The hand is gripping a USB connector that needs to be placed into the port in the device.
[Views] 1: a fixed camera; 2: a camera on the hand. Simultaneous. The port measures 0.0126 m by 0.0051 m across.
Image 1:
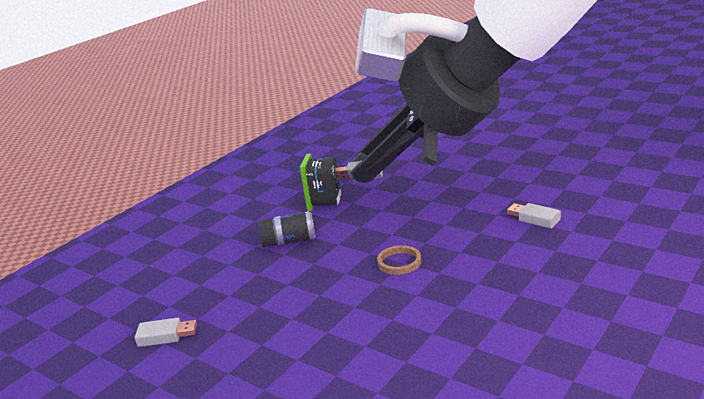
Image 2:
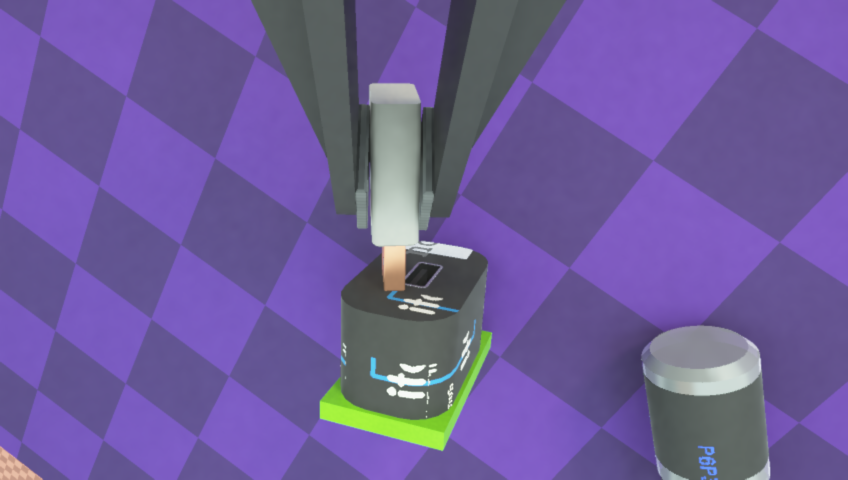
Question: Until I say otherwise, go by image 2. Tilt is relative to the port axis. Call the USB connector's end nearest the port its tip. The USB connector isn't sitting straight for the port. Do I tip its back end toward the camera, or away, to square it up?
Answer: Away
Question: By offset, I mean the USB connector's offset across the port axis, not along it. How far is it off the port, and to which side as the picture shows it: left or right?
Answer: 6.5 mm to the left
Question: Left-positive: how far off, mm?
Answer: 6.5 mm
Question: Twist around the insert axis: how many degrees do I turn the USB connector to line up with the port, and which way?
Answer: 24°, clockwise
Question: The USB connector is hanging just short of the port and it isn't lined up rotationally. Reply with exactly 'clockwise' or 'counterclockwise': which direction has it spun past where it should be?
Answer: counterclockwise
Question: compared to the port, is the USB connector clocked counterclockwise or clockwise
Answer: counterclockwise
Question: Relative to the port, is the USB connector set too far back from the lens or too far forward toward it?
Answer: Too far forward toward the lens, 4.0 mm.
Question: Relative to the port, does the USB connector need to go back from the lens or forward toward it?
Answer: Back from the lens, 4.0 mm.
